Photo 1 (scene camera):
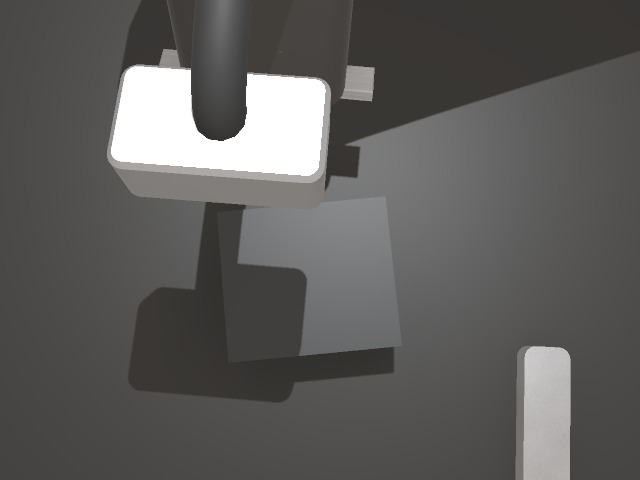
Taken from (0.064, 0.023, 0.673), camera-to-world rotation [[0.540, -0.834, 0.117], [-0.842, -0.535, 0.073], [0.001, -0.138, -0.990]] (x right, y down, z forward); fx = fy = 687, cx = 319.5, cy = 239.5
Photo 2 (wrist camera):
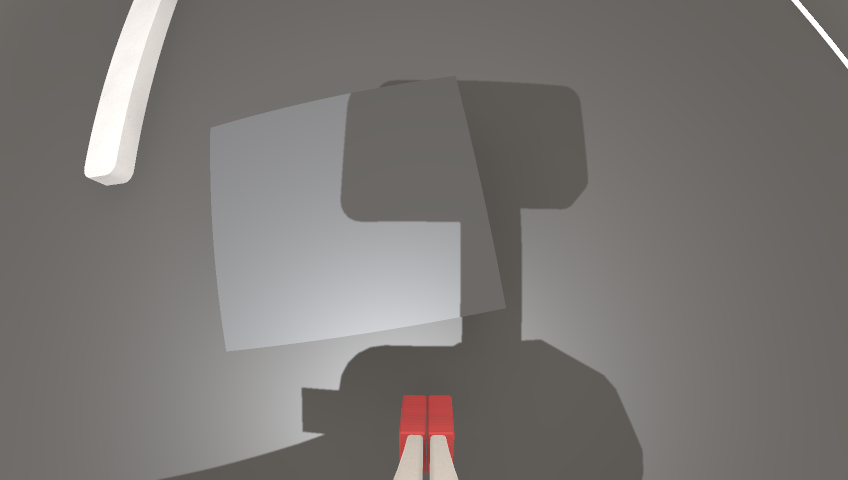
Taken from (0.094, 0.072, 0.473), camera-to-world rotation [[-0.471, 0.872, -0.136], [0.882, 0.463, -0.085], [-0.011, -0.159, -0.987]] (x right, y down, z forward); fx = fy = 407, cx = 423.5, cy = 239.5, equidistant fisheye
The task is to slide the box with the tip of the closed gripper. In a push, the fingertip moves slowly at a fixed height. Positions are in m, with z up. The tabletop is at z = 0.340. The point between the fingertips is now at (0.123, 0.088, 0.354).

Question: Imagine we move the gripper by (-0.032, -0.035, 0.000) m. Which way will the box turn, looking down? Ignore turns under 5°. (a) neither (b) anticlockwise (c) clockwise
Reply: a

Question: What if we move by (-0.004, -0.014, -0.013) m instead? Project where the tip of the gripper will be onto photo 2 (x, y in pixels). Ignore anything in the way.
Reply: (396, 375)

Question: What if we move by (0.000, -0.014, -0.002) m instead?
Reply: (386, 393)
